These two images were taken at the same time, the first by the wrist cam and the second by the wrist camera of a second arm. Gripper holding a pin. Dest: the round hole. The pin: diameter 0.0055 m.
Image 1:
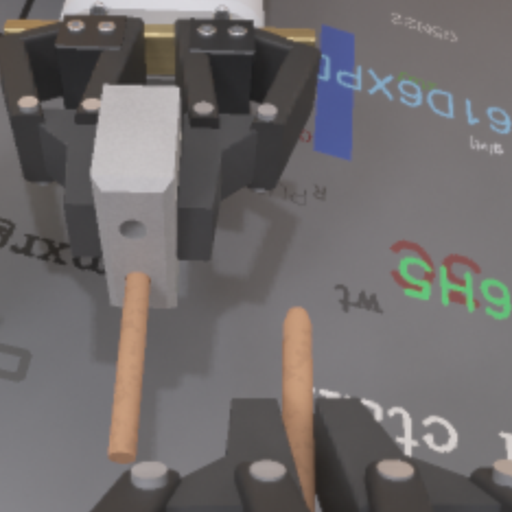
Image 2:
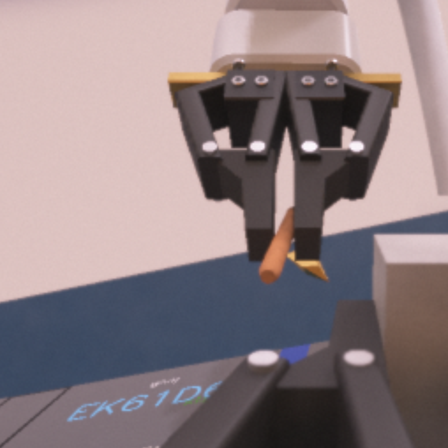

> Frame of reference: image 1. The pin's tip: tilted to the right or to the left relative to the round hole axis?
Right
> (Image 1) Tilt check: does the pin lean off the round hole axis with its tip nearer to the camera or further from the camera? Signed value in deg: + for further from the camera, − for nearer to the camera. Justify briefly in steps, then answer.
If it were straight, the pin would be seen about 55° from end-on
It's seen about 48° from end-on
Its rear end leans 55 - 48 = 7° nearer to the camera, so its tip points further from the camera
=> 7
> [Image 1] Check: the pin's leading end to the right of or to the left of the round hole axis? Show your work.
Tip at (297,313), round hole at (133,230)
Gap along the axis ≈ 18.8 mm
Pushed straight in, it lands at (293,240)
Its miss has a component of 160.7 px to the right
Scale that way ≈ 4.8 px/mm
Offset = 160.7 / 4.8 = 33.5 mm
=> Right
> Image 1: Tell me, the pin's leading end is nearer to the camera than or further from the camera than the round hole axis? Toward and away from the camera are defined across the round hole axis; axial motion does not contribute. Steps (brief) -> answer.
Image 1: tip at (297,313), round hole at (133,230)
Image 2: tip at (267,276), round hole at (410,290)
Let g be the gap along the axis, d the offset away from image 1's camera, and s the offset to the right in image 1
s ≈ 33.5 mm
In image 1 it looks 12.1 mm out along the axis: 0.75 g + 0.66 d - 0.1 s = 12.1
In image 2 it looks 19.4 mm out along the axis: 0.3 g - 0.84 d + 0.46 s = 19.4
Solving: g = 18.9 mm, d = 2.0 mm
=> Further
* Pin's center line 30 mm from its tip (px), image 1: (297,444)
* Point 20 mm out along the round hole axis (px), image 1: (125,308)
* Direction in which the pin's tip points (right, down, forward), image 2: [-0.05, 0.35, -0.93]
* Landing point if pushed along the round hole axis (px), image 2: (259,297)
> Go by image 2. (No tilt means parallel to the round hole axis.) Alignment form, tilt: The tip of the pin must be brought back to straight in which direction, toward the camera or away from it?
The tip must be brought back 6° toward the camera.
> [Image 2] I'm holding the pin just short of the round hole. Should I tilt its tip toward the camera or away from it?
Toward the camera.
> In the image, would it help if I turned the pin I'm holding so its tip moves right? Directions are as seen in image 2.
Yes
